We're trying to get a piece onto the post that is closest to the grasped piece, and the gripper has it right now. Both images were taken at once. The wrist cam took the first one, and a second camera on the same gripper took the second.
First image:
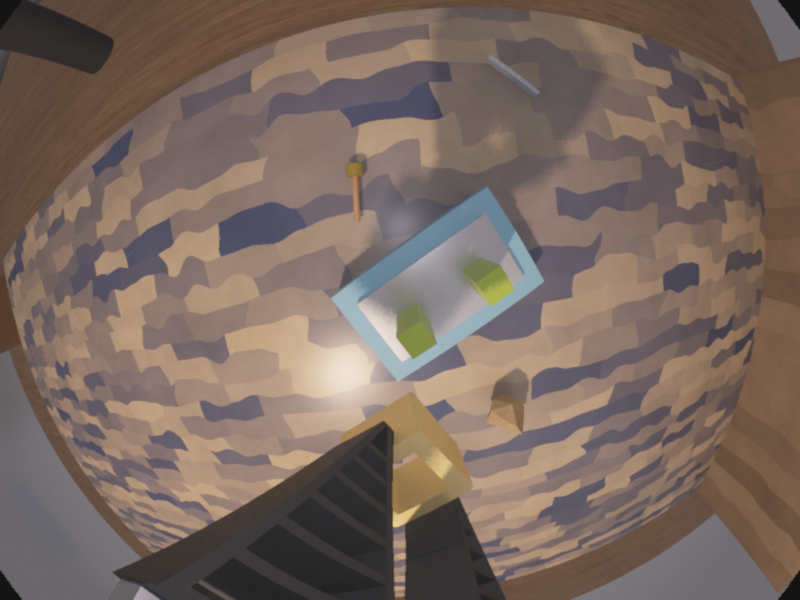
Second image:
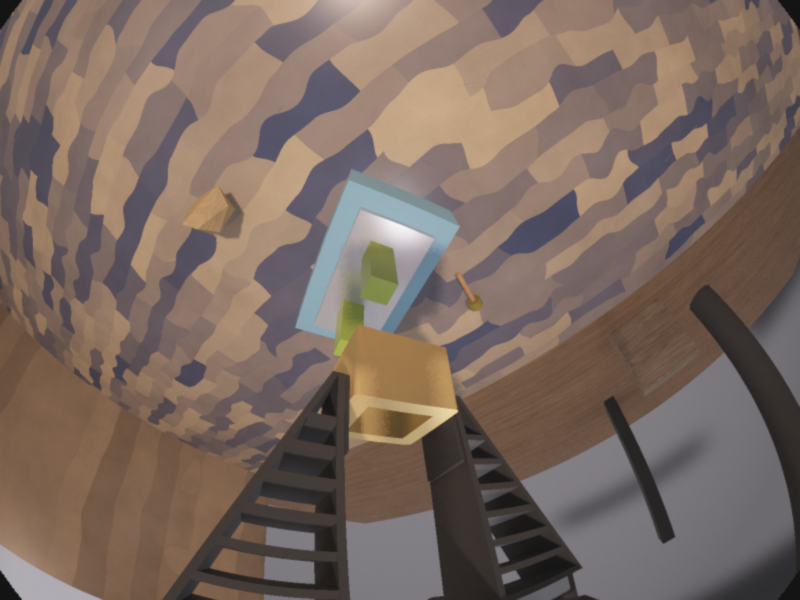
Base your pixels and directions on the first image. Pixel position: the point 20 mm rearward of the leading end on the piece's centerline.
[405, 483]
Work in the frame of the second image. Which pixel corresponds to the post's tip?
[379, 291]
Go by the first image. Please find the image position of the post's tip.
[416, 340]
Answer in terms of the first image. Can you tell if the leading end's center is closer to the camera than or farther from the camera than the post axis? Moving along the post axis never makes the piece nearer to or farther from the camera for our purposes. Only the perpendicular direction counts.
Farther
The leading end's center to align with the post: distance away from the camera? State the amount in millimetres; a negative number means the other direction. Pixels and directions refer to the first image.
-13.0
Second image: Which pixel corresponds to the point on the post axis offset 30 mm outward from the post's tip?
[381, 334]
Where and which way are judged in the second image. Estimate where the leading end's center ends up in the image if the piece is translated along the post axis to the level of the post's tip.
[379, 264]
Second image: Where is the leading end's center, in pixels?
[385, 362]
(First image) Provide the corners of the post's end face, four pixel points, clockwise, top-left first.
[396, 337], [420, 321], [437, 343], [413, 359]
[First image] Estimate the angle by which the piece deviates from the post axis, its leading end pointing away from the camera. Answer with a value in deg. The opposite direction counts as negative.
3
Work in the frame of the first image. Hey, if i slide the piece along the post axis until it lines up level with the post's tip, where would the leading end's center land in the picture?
[400, 365]
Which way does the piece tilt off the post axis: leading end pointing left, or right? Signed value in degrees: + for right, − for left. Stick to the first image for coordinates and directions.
-4
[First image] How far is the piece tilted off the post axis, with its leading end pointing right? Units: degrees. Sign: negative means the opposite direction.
-4
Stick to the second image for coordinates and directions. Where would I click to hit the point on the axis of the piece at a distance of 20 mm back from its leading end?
[387, 420]
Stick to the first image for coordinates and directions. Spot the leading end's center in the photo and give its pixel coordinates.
[400, 442]
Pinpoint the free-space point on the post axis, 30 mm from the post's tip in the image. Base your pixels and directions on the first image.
[420, 368]
